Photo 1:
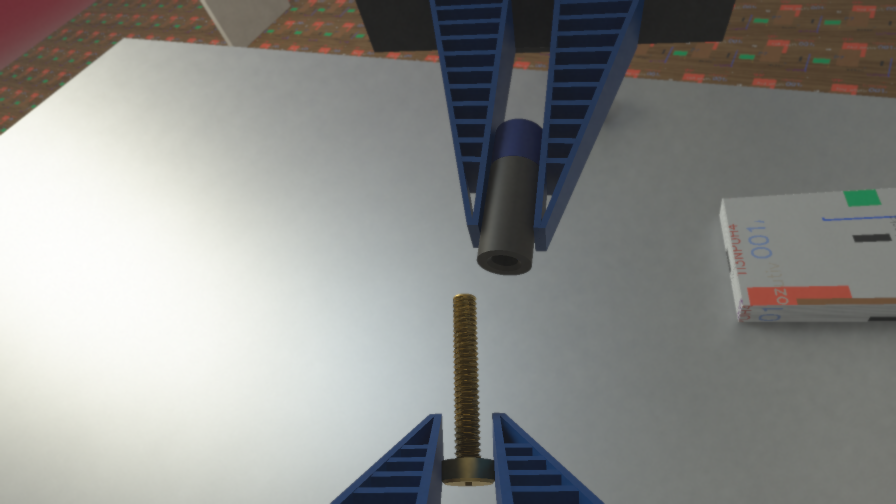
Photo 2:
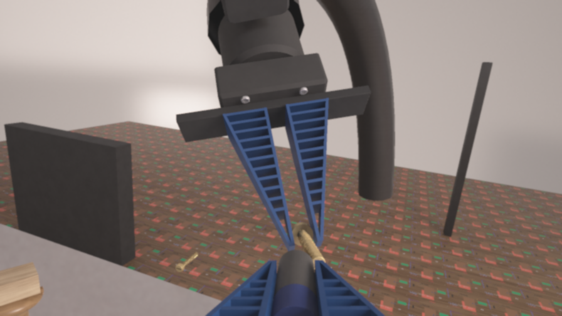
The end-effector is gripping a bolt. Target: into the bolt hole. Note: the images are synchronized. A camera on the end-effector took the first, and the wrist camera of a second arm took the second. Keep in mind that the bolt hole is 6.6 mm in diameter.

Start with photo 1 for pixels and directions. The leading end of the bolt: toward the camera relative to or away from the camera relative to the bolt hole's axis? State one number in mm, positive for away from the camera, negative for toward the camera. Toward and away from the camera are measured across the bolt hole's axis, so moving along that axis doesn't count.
4
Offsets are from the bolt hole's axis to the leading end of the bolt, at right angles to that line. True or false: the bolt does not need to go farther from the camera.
True
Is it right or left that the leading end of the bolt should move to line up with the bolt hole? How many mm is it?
Right, 8 mm
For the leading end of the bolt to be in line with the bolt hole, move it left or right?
Right
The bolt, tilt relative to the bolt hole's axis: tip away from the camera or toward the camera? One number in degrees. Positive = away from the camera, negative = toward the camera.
1
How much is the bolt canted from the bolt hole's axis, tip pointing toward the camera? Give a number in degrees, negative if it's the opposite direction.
-1
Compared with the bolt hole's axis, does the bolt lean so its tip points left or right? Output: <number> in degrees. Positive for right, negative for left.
-9
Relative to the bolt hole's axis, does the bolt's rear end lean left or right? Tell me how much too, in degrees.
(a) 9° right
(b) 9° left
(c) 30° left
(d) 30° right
a
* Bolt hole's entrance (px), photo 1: [504, 263]
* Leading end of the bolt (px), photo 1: [464, 297]
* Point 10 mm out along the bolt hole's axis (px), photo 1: [499, 300]
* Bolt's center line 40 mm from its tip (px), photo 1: [468, 470]
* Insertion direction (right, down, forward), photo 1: [0.16, -0.88, 0.44]
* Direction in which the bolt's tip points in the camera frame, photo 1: [0.00, -0.89, 0.47]
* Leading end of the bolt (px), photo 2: [318, 263]
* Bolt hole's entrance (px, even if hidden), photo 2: [296, 267]
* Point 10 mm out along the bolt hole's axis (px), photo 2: [296, 256]
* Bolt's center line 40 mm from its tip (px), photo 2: [301, 234]
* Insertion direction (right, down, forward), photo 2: [-0.05, 0.11, -0.99]
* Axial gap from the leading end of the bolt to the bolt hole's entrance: 9 mm
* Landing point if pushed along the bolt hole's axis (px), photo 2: [320, 273]
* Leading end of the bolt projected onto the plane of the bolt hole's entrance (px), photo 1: [469, 265]
